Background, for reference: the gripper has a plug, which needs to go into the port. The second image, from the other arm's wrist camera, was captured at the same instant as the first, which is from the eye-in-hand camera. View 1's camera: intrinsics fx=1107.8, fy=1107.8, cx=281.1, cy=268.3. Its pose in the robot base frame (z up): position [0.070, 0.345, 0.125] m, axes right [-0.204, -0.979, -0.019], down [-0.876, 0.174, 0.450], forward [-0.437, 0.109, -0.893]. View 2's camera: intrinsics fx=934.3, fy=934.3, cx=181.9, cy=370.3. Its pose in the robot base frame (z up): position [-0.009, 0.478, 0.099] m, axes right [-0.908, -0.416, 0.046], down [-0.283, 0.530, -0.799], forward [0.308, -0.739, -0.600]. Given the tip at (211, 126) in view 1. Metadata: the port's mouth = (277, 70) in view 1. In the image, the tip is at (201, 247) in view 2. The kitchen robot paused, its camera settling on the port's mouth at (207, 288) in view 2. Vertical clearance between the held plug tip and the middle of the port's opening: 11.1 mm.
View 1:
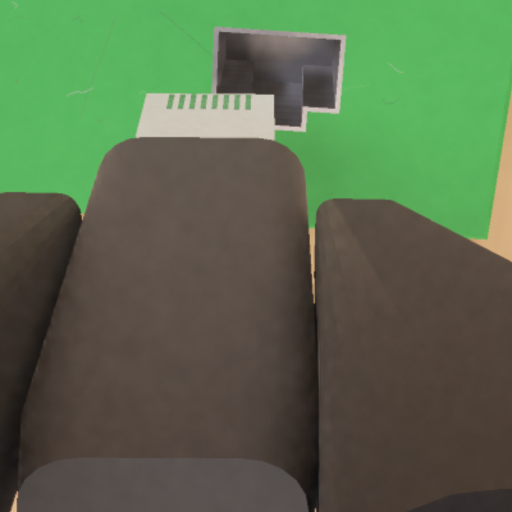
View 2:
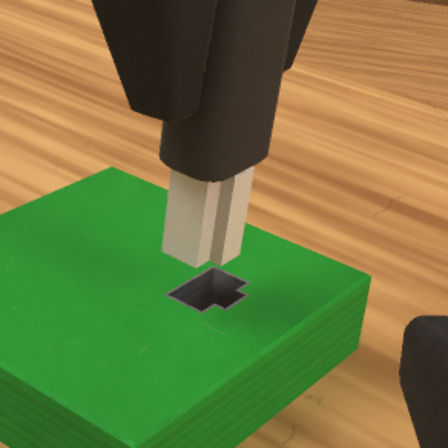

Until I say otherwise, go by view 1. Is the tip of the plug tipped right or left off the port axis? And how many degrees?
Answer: Left, 2°
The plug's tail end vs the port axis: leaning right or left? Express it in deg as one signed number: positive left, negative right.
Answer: -2
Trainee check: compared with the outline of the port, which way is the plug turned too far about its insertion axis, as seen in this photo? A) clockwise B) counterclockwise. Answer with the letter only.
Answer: B
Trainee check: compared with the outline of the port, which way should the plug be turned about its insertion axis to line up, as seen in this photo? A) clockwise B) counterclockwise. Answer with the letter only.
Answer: A
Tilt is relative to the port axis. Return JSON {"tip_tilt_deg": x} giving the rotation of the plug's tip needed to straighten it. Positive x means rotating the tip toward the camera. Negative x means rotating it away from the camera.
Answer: {"tip_tilt_deg": -3}
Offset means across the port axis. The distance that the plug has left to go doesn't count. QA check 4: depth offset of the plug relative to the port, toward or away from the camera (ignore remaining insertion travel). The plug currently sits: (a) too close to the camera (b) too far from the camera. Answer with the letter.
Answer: b
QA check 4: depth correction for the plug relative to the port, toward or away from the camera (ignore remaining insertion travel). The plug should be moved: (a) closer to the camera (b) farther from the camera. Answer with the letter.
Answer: a
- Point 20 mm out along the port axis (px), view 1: (272, 139)
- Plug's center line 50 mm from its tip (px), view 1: (169, 490)
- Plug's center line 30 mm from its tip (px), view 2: (228, 55)
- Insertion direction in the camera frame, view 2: [-0.05, 0.80, 0.60]
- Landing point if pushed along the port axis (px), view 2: (197, 308)
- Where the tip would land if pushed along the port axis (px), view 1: (219, 89)
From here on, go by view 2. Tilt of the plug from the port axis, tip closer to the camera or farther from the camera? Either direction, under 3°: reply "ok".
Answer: ok
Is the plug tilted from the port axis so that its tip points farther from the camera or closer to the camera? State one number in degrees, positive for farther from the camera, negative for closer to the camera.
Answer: 1
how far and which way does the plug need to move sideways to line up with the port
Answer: 1.5 mm right
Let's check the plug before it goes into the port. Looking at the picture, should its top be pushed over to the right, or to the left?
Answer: Left
